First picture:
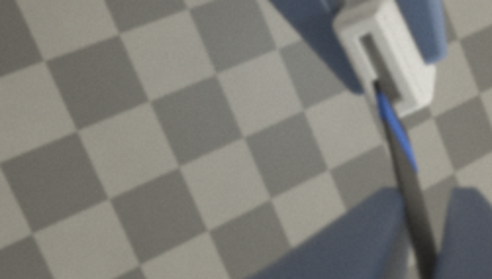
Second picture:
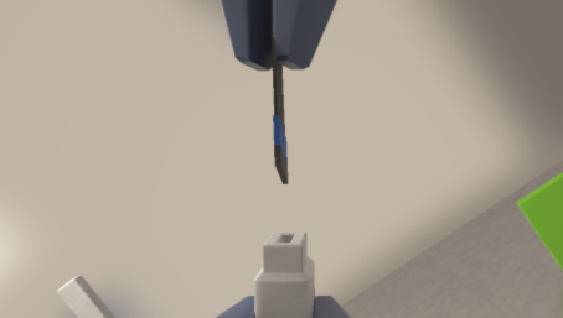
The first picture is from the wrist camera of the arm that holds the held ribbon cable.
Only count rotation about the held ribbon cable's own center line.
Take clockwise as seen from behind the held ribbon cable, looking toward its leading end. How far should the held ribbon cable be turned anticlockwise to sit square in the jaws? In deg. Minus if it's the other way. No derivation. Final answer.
-19
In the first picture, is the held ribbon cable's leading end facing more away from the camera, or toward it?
away
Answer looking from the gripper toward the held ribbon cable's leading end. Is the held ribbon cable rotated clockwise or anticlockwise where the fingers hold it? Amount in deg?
19° anticlockwise
